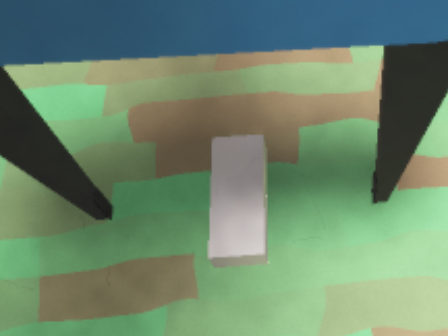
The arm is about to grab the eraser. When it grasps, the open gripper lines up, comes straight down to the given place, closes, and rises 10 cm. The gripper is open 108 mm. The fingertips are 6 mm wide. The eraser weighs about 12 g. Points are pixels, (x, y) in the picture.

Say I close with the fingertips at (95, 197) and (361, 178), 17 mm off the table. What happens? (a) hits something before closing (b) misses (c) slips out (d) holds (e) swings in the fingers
b
